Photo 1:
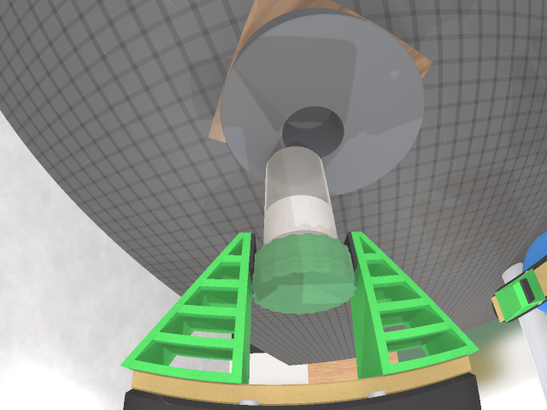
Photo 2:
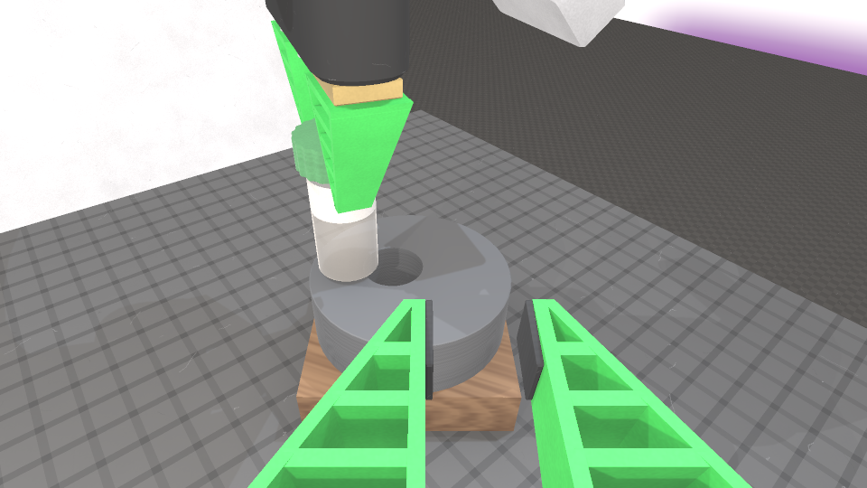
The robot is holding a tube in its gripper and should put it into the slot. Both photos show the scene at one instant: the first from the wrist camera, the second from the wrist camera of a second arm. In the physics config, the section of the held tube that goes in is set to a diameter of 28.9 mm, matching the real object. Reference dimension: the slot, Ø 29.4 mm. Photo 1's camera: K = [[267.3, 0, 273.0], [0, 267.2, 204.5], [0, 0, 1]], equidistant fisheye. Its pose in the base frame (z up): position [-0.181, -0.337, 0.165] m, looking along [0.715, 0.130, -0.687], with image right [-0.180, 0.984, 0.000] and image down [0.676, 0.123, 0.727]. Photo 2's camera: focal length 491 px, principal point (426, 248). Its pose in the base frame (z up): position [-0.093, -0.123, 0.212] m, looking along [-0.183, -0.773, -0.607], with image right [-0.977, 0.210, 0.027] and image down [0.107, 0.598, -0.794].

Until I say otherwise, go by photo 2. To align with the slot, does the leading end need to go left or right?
Right
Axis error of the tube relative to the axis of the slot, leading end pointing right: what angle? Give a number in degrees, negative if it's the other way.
0
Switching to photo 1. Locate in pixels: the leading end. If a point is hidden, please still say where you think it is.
(294, 168)
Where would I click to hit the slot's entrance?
(313, 134)
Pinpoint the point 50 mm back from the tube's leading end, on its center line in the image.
(301, 252)
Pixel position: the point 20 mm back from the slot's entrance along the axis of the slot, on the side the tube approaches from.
(319, 159)
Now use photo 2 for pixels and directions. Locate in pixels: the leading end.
(348, 263)
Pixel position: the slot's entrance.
(393, 266)
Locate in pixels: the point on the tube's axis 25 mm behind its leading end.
(344, 221)
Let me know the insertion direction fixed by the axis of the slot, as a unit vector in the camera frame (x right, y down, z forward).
[-0.03, 0.79, 0.61]
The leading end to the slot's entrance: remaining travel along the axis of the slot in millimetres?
1.2 mm
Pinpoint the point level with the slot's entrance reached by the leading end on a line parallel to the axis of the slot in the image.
(349, 265)
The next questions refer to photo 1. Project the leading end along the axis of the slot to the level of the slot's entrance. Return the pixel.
(294, 167)
